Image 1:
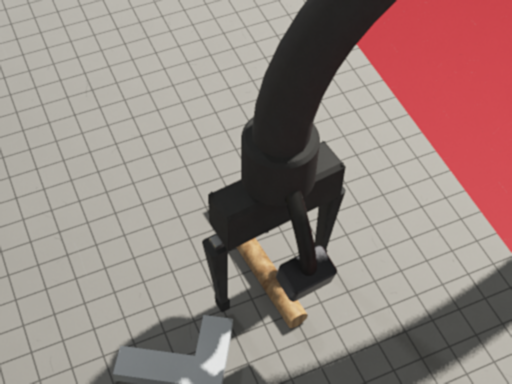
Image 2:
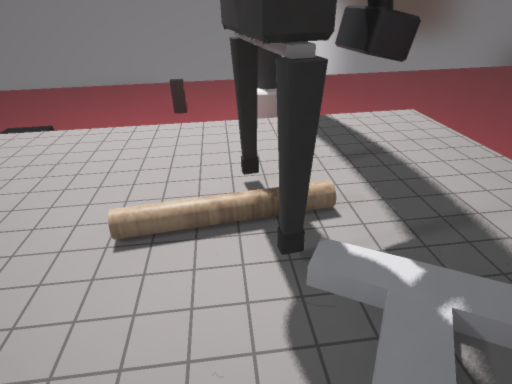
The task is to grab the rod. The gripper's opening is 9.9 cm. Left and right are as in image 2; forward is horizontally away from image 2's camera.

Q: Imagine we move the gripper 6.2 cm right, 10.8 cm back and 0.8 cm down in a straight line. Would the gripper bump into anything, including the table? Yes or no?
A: Yes
